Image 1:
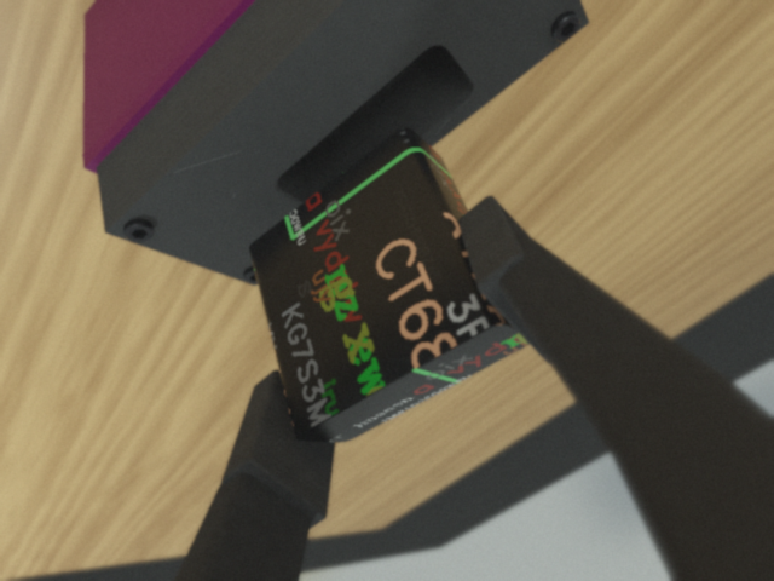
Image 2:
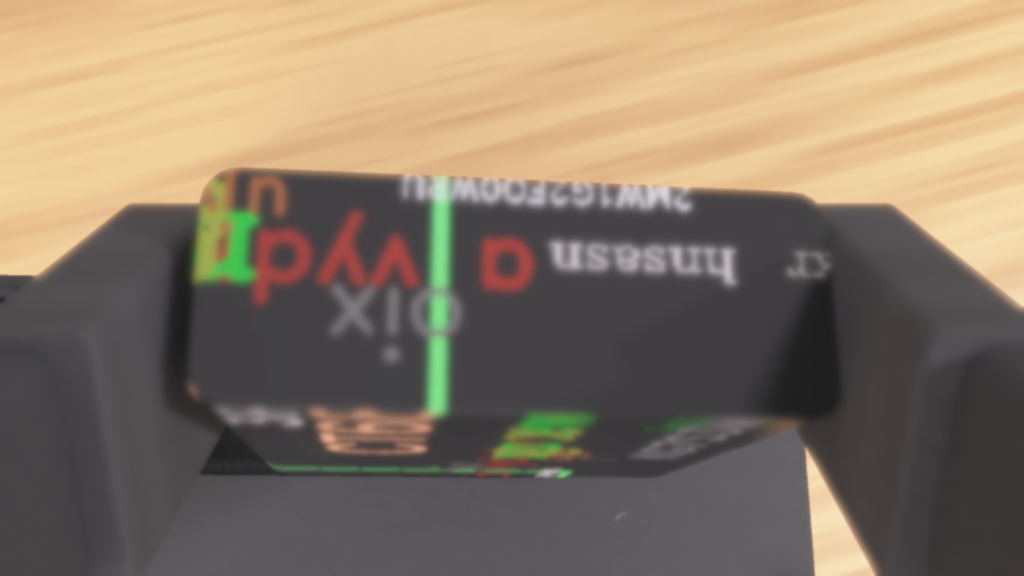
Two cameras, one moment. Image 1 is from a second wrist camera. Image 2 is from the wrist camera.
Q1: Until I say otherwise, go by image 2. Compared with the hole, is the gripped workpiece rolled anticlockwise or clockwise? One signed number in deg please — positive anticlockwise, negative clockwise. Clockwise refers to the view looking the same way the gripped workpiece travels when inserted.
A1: 0
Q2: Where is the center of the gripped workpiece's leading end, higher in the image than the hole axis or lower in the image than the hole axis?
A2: Lower
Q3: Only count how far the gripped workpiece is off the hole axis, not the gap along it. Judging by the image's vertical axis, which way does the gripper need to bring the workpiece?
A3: Up
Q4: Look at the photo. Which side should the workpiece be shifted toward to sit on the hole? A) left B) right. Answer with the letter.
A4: A
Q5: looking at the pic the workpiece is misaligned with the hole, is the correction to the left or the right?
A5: to the left
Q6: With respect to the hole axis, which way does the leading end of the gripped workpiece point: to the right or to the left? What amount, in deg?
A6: Left, 2°
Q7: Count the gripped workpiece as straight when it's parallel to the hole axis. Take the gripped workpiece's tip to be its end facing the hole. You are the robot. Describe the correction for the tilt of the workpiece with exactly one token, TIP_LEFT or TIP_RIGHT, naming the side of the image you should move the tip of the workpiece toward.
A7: TIP_RIGHT
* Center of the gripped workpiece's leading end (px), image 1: (343, 205)
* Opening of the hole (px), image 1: (374, 137)
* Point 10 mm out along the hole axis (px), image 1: (387, 164)
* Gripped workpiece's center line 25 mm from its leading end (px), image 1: (373, 287)
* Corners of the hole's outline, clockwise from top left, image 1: (270, 184), (438, 38), (478, 90), (324, 214)
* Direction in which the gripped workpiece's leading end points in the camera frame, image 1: [-0.31, -0.83, 0.47]
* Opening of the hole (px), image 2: (368, 398)
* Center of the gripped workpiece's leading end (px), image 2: (474, 399)
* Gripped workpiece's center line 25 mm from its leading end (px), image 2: (493, 359)
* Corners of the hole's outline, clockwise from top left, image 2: (179, 320), (558, 327), (560, 477), (165, 474)
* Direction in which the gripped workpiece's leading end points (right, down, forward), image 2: [-0.12, 0.27, 0.96]
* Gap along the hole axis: 13 mm
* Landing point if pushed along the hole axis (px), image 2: (470, 414)
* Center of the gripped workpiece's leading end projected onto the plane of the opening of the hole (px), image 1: (328, 168)
